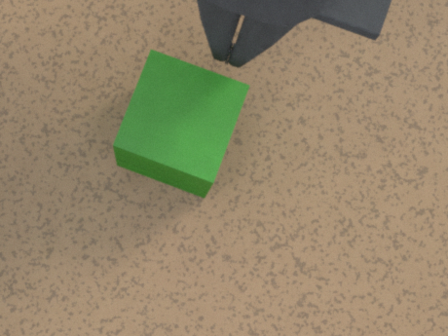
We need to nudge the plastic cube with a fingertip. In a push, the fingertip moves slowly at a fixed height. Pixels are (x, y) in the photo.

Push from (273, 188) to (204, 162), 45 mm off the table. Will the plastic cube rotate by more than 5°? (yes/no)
yes
